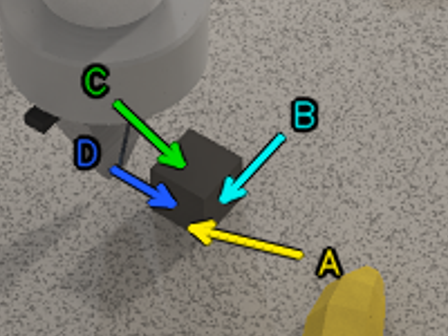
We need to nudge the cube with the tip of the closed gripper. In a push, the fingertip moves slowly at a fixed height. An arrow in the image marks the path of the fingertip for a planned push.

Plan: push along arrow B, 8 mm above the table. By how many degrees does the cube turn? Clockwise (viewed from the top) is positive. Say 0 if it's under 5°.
38
